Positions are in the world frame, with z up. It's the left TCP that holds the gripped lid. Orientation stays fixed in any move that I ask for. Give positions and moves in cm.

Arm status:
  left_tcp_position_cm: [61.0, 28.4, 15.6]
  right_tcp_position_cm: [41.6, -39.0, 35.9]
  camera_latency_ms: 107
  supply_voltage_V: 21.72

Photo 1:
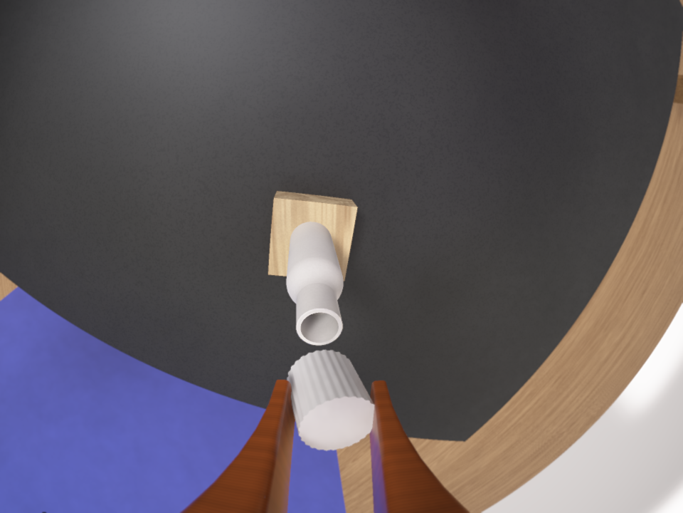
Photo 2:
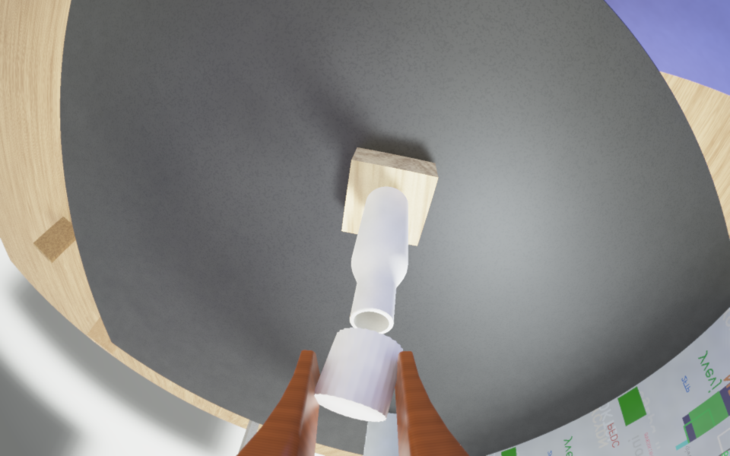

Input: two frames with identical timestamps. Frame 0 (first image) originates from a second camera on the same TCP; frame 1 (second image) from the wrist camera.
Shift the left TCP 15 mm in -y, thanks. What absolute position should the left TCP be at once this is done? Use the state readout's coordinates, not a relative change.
[61.0, 26.9, 15.6]
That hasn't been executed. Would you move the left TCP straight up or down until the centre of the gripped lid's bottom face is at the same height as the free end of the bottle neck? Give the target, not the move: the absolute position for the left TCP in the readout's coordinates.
[61.0, 28.4, 14.2]
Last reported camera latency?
107 ms
